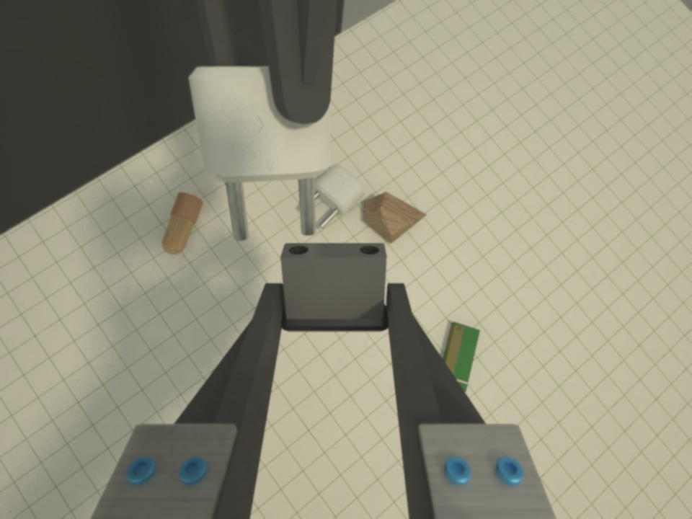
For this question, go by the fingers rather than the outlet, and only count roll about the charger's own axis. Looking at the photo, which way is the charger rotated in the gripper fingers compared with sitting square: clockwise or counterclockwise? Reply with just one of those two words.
clockwise
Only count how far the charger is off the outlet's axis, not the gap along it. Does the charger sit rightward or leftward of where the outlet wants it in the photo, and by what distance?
Leftward, 16 mm
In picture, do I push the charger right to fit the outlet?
Yes
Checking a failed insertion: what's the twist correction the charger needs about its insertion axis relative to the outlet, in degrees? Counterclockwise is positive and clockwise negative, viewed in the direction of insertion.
-11°
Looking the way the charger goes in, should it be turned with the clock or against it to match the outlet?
With it
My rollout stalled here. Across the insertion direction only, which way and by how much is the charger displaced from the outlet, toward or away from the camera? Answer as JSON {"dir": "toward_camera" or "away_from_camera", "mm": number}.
{"dir": "away_from_camera", "mm": 10}
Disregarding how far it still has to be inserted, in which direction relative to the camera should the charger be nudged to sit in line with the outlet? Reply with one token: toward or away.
toward
